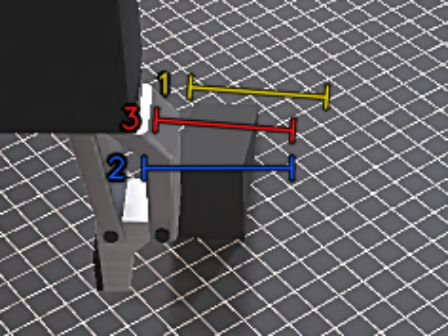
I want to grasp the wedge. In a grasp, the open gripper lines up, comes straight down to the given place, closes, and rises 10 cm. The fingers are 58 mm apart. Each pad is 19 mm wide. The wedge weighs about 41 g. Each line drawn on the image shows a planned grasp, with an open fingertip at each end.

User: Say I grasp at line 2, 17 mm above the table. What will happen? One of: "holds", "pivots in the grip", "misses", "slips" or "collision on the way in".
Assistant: holds
